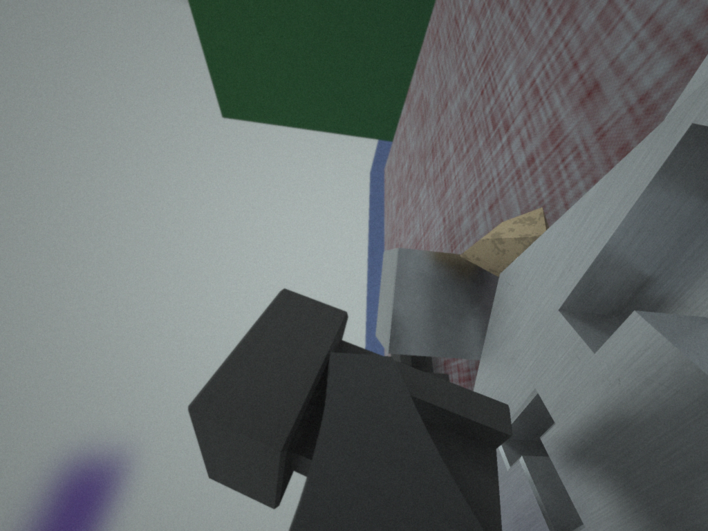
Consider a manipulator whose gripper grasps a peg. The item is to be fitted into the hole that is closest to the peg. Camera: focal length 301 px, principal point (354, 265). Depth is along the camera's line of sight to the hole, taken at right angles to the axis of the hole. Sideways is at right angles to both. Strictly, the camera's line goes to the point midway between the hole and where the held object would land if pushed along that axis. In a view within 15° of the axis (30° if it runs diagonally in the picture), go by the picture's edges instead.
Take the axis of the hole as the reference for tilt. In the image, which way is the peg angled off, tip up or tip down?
Tip down
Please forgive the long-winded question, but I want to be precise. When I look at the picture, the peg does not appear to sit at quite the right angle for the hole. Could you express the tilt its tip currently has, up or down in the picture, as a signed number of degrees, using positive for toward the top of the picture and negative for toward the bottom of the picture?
-19°
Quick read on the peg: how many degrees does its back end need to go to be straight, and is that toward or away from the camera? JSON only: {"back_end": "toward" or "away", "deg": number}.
{"back_end": "toward", "deg": 3}
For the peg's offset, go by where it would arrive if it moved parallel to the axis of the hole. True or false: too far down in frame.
True
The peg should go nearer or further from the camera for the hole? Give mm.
Further, 6.4 mm.
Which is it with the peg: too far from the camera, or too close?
Too close to the camera, 6.4 mm.
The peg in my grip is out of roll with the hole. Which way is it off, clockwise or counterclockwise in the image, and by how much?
Clockwise, by 3°.
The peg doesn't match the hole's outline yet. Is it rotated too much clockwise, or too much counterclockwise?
It's rotated too much clockwise.
